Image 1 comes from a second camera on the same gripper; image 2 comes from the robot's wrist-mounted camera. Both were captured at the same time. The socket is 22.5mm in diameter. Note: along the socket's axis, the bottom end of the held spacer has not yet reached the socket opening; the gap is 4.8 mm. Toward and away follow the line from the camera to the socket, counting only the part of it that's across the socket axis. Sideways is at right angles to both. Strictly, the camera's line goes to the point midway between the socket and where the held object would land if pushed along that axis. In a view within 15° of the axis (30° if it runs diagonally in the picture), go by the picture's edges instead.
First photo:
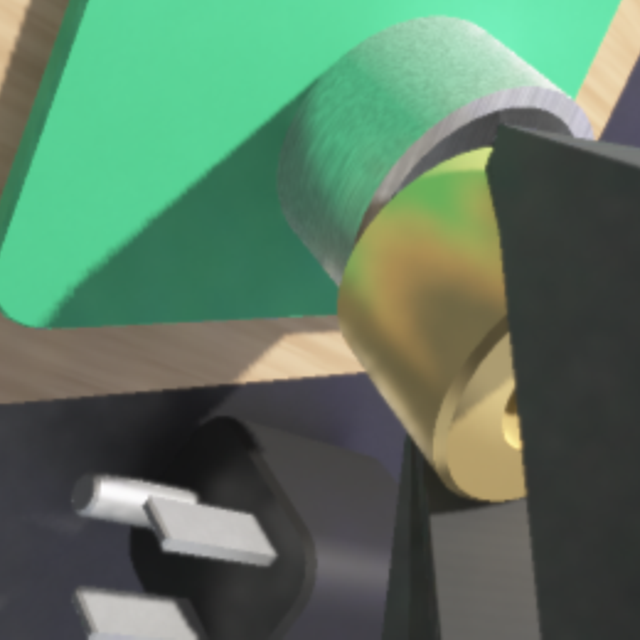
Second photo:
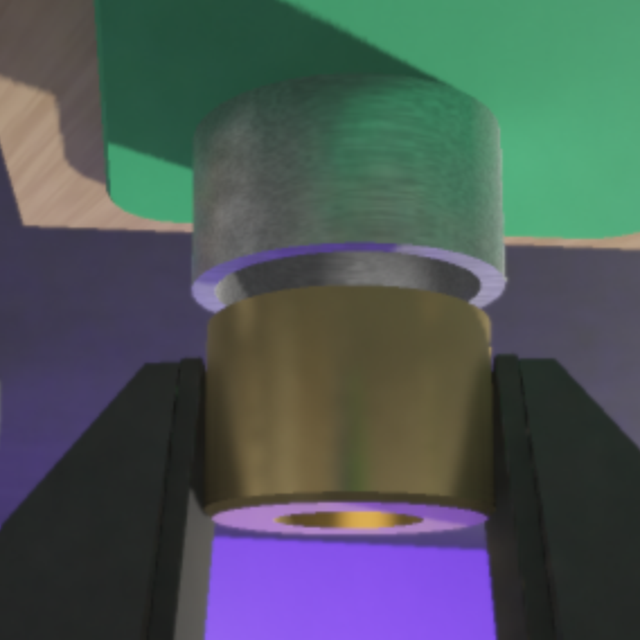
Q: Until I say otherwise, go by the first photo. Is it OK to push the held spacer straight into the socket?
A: No. Shift the held spacer 4.0 mm right and 4.4 mm away from the camera. Then slide it straight in.
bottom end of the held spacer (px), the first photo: (457, 261)
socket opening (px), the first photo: (480, 217)
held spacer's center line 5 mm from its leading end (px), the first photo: (491, 300)
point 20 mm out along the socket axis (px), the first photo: (633, 368)
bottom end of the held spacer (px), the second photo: (347, 330)
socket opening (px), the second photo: (347, 292)
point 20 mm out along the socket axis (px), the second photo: (350, 528)
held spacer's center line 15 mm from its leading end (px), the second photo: (348, 519)
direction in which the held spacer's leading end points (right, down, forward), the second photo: [0.01, -0.98, 0.19]
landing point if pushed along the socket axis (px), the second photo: (346, 272)
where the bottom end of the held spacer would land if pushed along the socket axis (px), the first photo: (425, 228)
